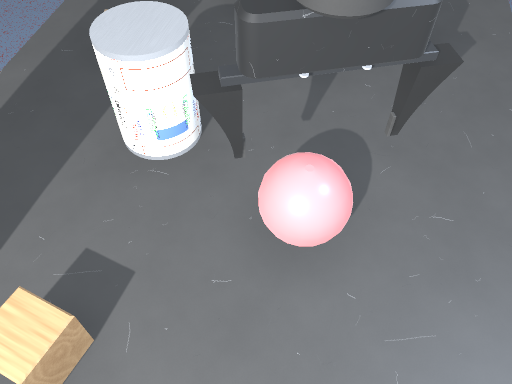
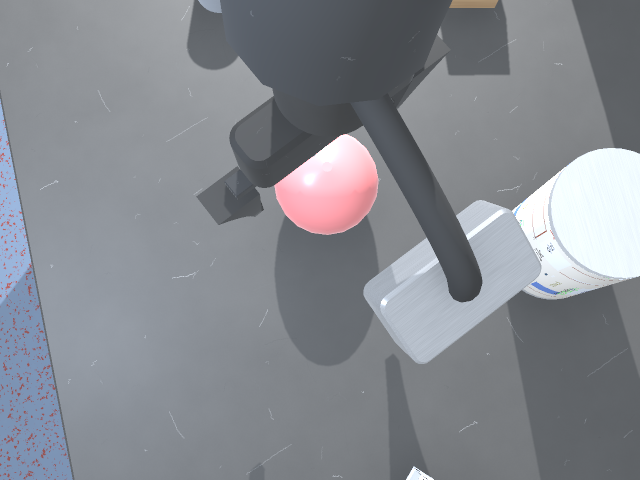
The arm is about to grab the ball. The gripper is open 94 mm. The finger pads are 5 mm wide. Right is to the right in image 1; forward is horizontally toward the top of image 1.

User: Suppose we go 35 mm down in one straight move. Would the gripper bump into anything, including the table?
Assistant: No.
